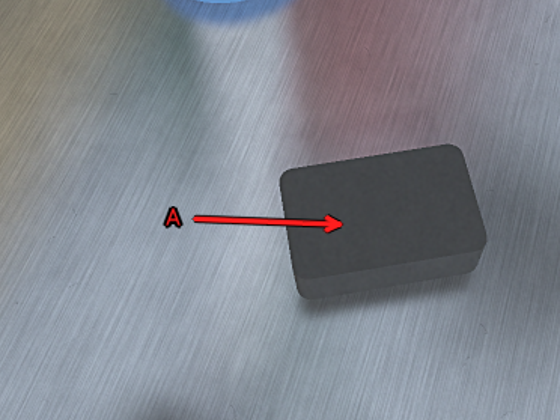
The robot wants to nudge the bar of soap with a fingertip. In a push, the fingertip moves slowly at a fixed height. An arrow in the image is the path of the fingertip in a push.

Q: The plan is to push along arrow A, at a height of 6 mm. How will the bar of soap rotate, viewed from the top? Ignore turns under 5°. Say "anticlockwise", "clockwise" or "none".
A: none
